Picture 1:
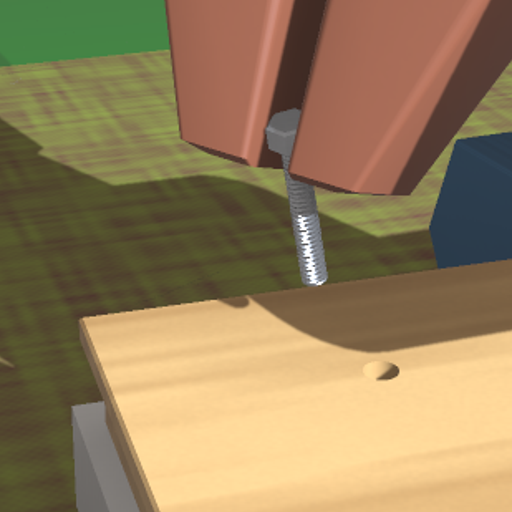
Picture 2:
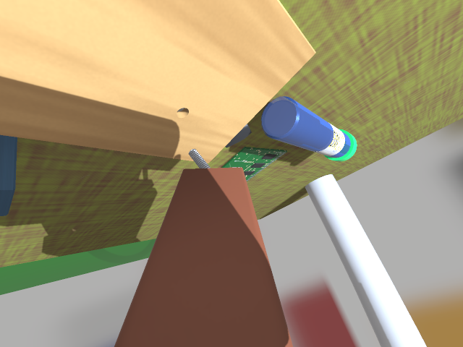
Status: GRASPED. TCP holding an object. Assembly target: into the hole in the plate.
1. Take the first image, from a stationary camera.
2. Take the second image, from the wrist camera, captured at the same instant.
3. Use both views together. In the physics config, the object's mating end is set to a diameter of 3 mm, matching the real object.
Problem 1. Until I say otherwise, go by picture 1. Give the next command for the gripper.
Tilt the object's rear end 8° to the right and 9° away from the viewer, pivoting on its leading end. Move the object 8 mm to the right and 5 mm toward the viewer. Then push it straight in.
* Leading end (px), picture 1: [314, 278]
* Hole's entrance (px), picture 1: [381, 370]
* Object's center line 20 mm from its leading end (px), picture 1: [290, 127]
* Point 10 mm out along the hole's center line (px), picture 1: [384, 291]
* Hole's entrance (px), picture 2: [182, 113]
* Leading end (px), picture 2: [192, 151]
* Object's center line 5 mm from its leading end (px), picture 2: [200, 162]
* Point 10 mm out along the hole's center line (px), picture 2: [194, 136]
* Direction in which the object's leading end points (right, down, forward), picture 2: [-0.61, -0.73, 0.31]
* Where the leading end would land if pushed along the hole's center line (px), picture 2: [182, 133]
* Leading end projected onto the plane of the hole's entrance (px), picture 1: [313, 344]
